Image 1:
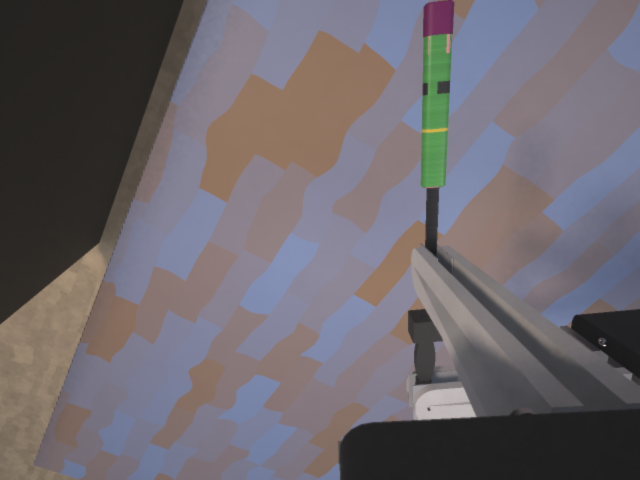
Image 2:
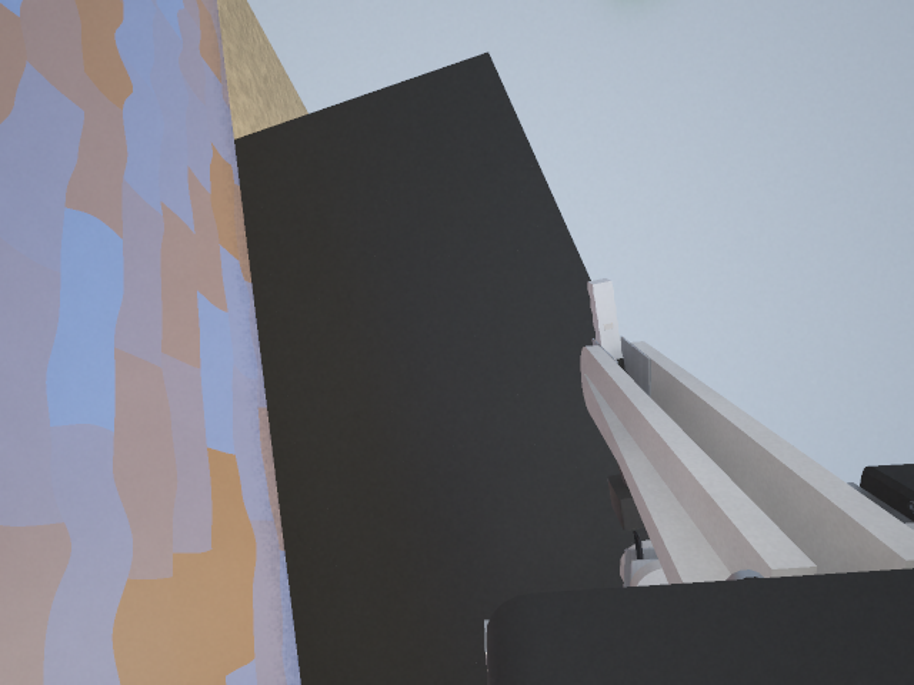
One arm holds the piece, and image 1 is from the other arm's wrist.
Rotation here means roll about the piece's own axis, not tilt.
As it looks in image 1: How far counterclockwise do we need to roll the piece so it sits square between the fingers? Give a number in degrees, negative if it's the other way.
0
